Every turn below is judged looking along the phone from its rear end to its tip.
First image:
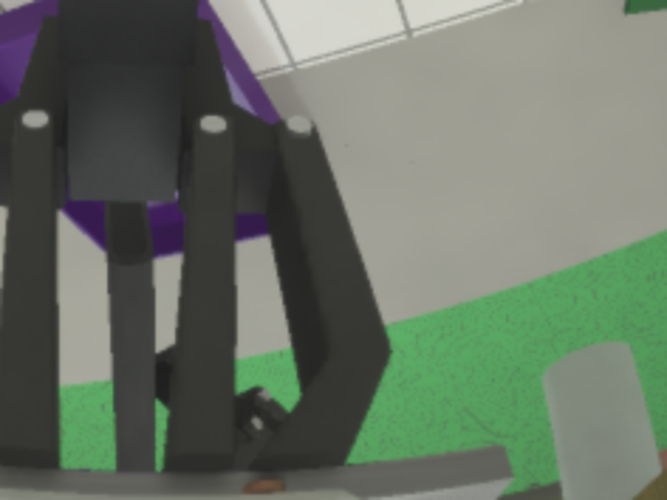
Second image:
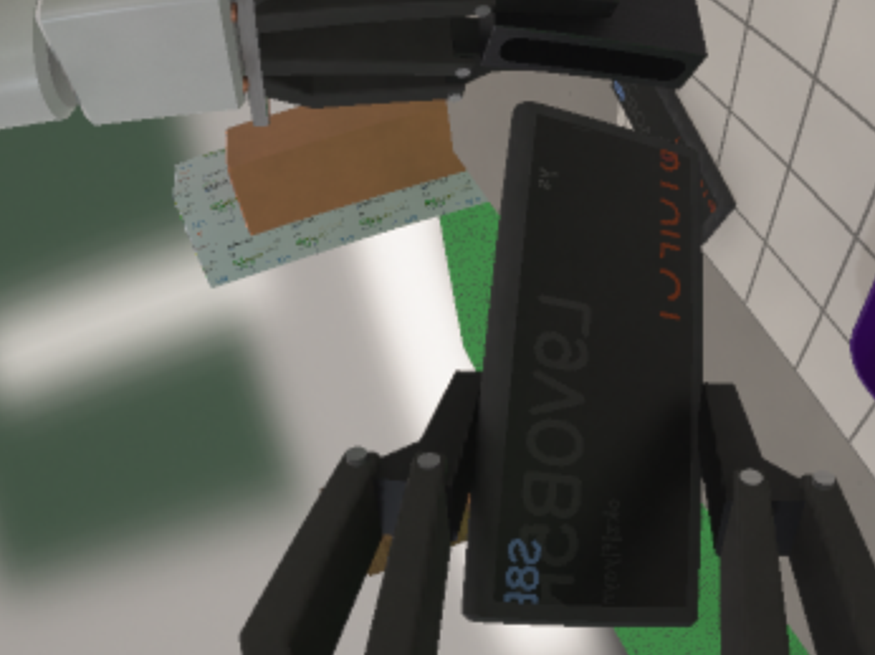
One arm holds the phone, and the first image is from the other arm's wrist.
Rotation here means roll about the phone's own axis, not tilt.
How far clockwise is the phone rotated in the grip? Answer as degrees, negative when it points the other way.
22
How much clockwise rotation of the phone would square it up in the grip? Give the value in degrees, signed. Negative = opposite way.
-22
